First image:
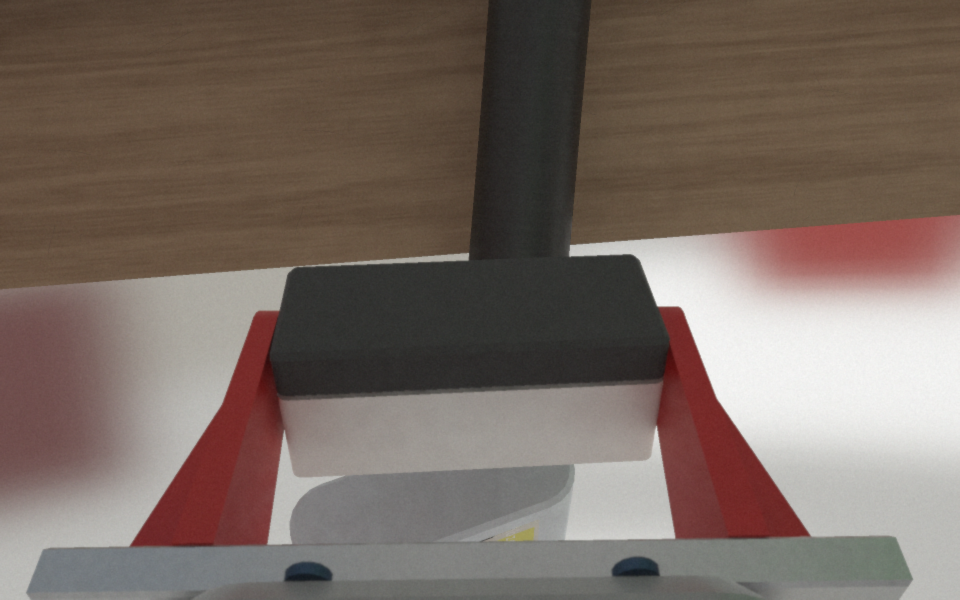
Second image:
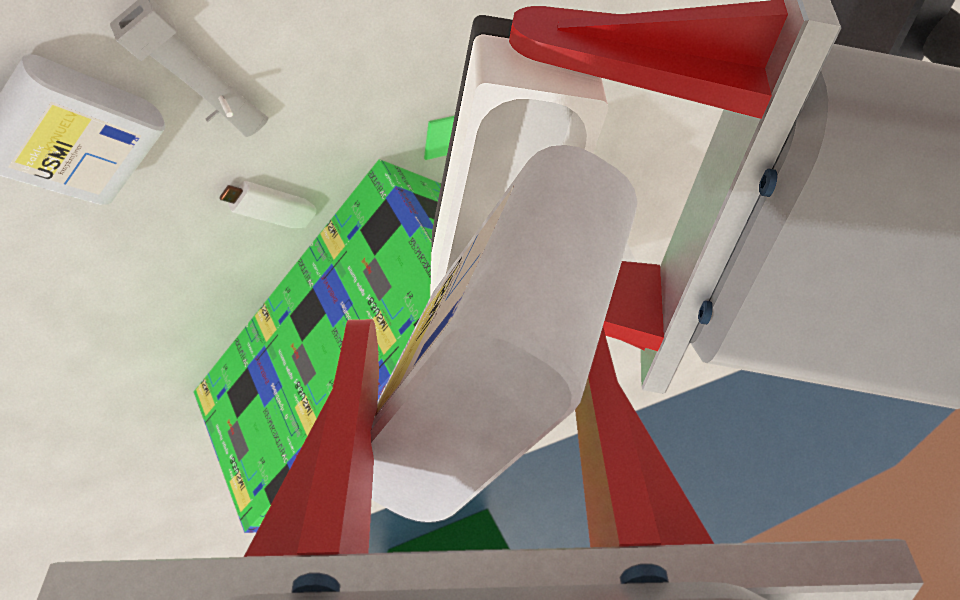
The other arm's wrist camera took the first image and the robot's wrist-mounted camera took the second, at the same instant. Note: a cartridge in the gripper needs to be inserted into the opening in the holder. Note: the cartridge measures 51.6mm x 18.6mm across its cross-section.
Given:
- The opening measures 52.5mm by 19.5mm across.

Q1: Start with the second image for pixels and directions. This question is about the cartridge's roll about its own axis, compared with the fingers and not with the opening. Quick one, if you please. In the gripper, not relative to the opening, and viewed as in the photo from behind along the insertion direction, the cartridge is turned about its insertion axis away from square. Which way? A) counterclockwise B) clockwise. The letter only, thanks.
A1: B

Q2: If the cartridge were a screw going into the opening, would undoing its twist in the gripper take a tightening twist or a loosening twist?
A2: It would take a loosening twist of 28 degrees.

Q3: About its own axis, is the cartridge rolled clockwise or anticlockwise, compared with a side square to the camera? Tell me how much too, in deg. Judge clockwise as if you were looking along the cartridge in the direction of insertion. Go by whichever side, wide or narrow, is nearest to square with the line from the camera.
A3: clockwise, 12°

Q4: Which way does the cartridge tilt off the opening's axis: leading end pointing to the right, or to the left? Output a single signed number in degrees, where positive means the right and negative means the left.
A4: 19

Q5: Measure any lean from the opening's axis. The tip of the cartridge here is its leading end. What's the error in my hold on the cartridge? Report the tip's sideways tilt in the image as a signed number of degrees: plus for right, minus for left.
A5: 19°

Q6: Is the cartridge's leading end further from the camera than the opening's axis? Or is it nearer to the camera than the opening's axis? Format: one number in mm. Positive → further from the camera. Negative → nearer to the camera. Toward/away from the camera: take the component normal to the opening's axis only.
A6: -6.5

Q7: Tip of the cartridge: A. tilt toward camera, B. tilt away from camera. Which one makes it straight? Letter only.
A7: A

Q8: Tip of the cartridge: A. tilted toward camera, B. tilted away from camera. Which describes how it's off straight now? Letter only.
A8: B

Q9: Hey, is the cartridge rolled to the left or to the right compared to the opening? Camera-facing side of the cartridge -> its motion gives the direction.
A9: right

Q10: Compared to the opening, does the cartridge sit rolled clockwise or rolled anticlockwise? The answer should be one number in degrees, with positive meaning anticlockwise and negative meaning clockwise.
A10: -16
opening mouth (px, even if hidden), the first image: [470, 417]
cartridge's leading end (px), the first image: [433, 493]
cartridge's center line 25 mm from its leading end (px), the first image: [442, 541]
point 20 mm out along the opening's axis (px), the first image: [472, 498]
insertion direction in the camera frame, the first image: [-0.01, -0.81, -0.59]
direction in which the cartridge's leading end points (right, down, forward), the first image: [-0.03, -0.57, -0.82]
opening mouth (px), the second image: [509, 218]
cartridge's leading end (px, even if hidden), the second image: [524, 256]
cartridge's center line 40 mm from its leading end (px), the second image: [447, 441]
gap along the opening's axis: 17.8 mm
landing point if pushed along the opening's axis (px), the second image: [518, 190]
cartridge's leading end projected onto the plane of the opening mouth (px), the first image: [429, 420]

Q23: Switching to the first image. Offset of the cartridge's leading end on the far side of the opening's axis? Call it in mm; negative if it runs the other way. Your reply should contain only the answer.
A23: -0.2
